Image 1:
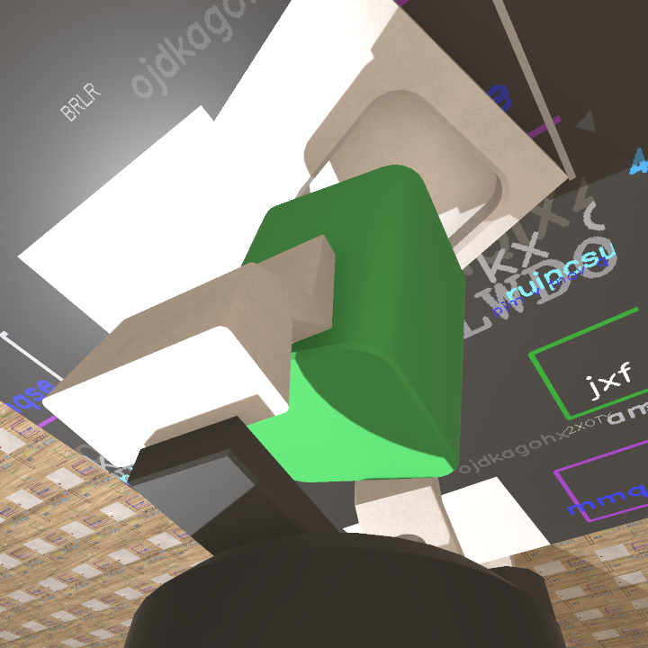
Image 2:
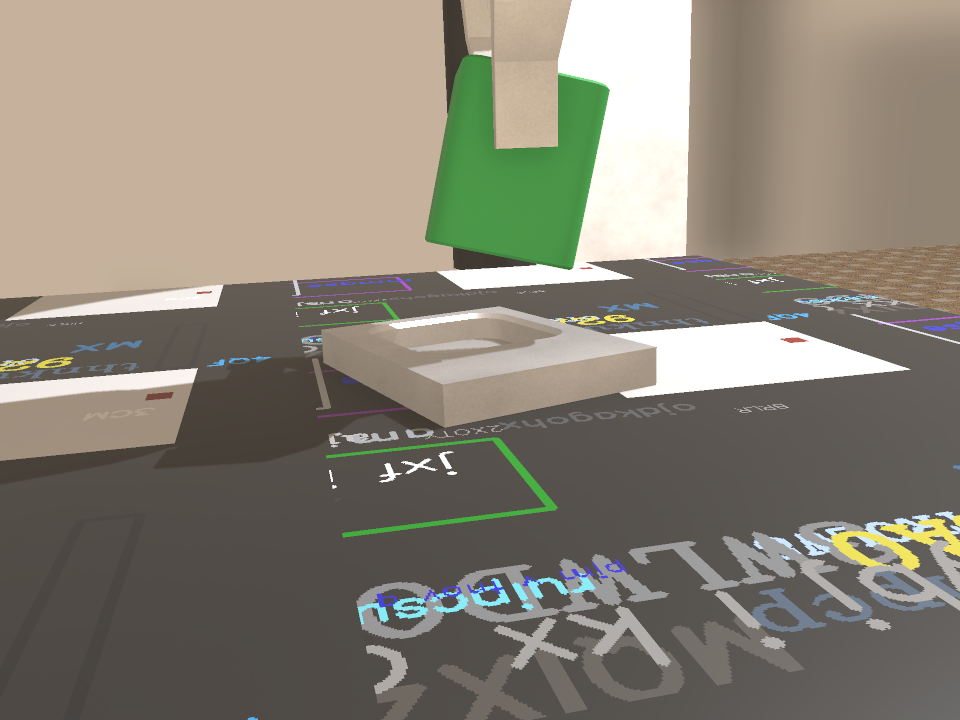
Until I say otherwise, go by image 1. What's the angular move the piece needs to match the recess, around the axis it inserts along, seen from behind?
24 degrees counterclockwise
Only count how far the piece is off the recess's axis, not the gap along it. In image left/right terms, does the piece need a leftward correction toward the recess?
No
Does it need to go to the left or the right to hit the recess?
right
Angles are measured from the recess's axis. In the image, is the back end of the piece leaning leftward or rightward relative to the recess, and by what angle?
Leftward, 11°
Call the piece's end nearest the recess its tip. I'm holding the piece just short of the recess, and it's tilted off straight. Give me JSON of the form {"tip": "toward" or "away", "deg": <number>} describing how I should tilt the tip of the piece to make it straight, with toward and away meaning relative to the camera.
{"tip": "away", "deg": 9}
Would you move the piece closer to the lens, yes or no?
Yes
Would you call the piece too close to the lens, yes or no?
No
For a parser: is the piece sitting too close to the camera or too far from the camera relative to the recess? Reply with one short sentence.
It is too far from the camera.
